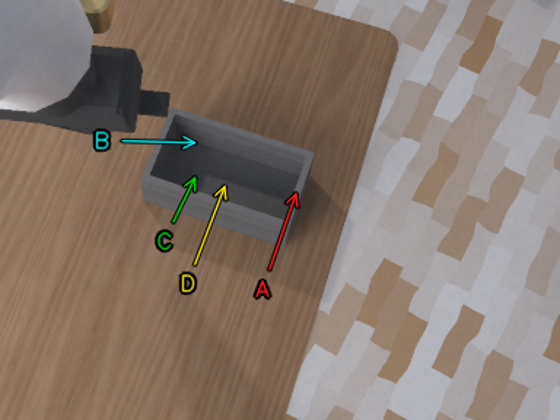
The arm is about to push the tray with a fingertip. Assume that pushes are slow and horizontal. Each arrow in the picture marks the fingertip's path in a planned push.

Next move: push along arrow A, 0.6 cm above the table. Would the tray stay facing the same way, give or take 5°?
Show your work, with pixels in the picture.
The push goes from (269, 269) to (295, 194).
In the picture, it goes mostly up.
The center of mass is at (227, 179).
The push's line passes right of the center of mass.
Pushing up, right of the center of mass, turns it counterclockwise.
Answer: No
